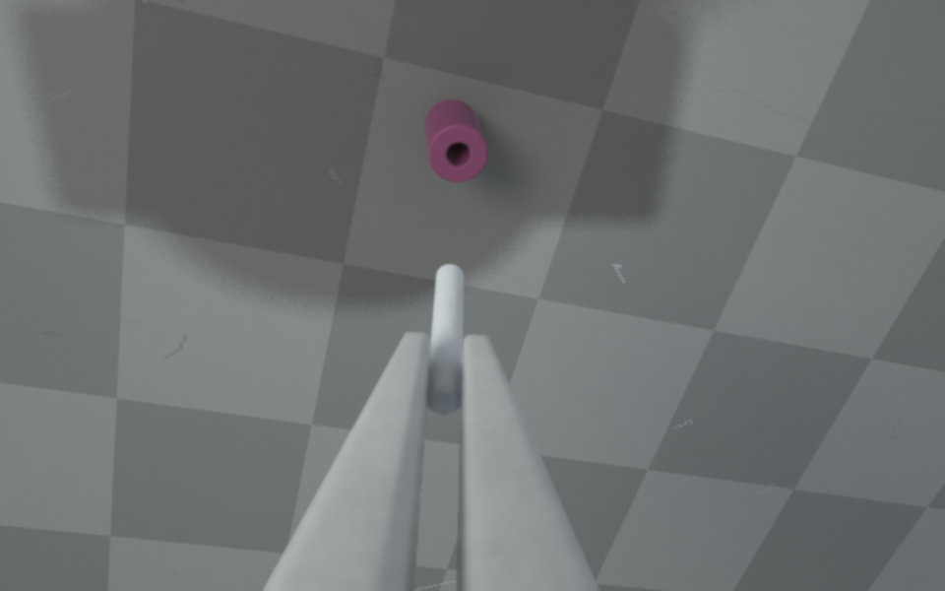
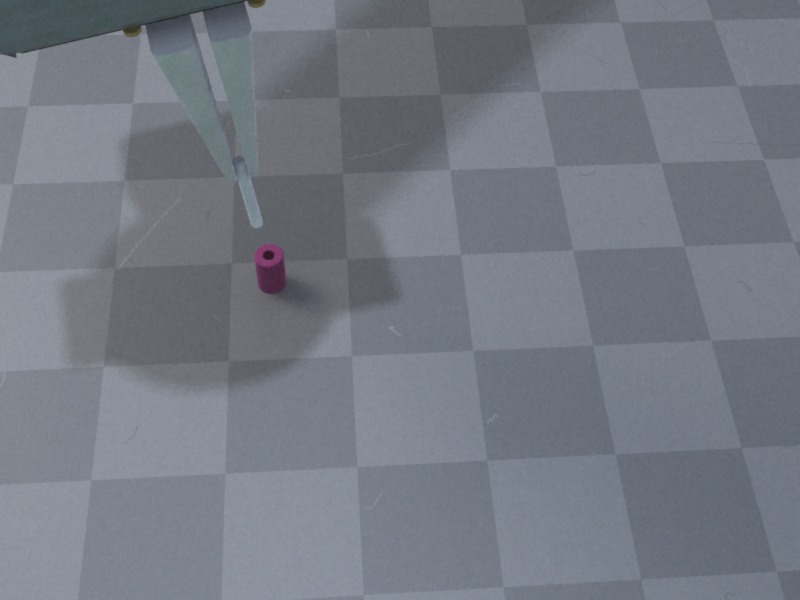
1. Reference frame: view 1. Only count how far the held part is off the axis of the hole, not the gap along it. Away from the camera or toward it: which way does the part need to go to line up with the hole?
toward
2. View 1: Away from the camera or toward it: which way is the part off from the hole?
away
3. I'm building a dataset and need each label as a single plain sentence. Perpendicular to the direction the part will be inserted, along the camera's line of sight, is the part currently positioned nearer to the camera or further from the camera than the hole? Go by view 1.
It is positioned further from the camera.
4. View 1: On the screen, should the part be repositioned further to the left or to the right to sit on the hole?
It should be repositioned further to the right.
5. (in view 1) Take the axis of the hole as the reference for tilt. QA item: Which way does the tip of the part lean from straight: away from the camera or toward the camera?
The tip leans 2° away from the camera.
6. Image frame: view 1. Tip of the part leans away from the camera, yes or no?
Yes
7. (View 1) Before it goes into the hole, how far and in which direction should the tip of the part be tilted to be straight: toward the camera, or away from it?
2° toward the camera
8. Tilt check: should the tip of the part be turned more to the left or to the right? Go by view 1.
left
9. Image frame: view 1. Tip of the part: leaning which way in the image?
Right
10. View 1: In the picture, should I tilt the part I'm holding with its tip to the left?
Yes
